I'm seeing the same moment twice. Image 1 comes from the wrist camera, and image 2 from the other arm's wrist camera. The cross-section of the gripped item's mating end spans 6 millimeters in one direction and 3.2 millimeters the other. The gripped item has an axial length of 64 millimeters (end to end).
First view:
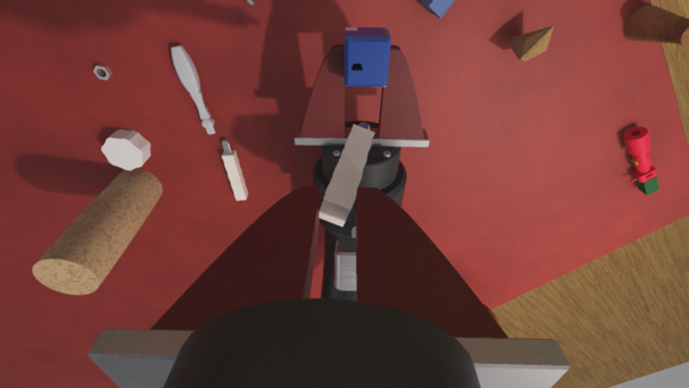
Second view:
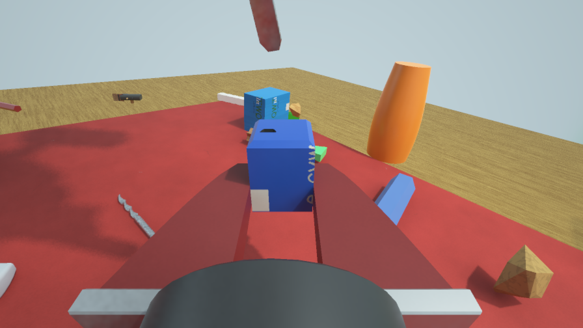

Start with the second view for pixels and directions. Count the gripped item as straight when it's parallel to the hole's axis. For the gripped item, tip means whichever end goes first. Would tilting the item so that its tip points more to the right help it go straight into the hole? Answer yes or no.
no
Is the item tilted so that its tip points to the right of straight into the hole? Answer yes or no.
yes
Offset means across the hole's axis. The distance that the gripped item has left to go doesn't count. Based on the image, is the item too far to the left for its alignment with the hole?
No
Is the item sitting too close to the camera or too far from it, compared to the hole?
Too close
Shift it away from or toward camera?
Away
